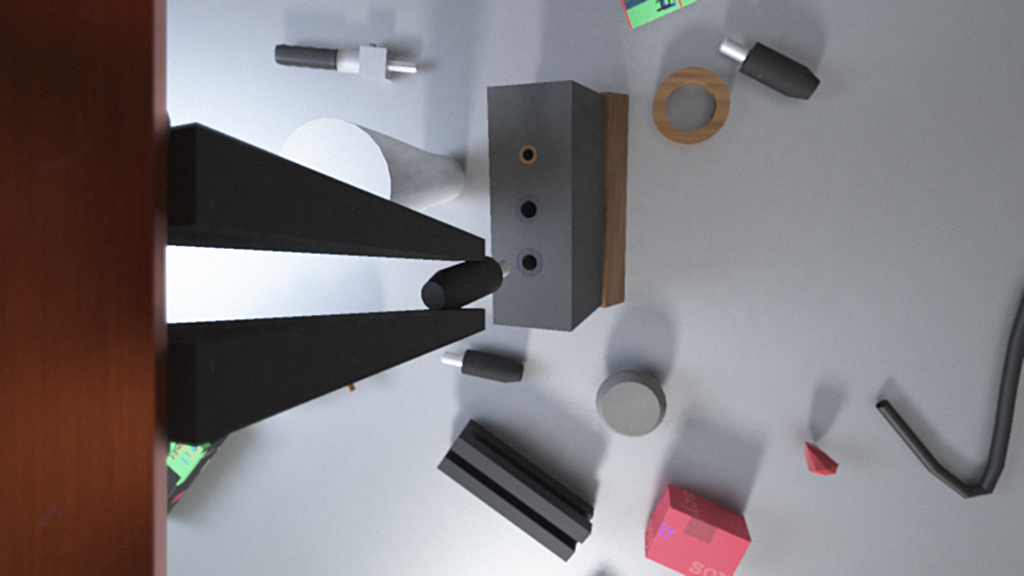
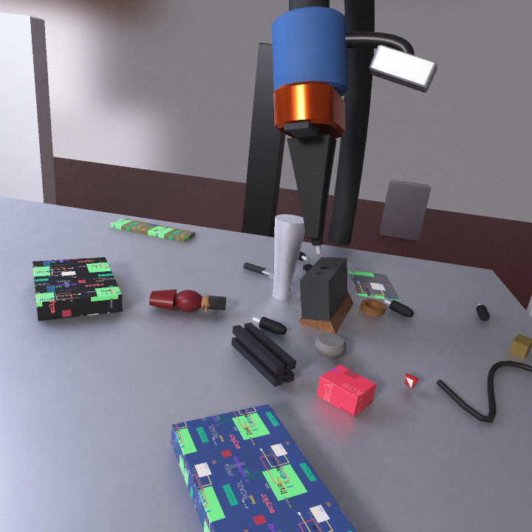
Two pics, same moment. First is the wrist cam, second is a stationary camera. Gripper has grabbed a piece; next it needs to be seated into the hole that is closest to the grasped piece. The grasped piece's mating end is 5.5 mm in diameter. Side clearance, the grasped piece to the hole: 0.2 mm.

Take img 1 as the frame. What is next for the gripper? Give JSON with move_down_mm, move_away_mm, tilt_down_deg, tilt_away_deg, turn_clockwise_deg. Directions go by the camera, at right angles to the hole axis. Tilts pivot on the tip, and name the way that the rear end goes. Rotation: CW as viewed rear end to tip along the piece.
{"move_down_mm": 1.6, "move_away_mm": 0.0, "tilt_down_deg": 0, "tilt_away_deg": -5, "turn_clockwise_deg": 0}
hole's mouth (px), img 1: (529, 262)
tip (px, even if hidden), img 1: (503, 267)
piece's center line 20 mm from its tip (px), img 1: (470, 281)
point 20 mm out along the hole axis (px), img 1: (506, 271)
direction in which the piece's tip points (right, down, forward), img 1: [0.46, -0.22, 0.86]
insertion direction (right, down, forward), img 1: [0.38, -0.19, 0.90]
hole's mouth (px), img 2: (320, 273)
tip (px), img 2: (319, 254)
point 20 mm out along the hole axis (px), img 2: (319, 255)
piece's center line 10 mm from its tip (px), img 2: (317, 245)
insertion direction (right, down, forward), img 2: [0.07, 0.95, 0.31]
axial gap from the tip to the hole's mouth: 21.0 mm
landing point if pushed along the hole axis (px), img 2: (319, 272)
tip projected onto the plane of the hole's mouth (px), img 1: (527, 258)

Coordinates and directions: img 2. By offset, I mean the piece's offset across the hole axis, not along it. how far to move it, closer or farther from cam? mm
closer, 1.6 mm

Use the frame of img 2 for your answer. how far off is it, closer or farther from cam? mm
farther, 1.6 mm
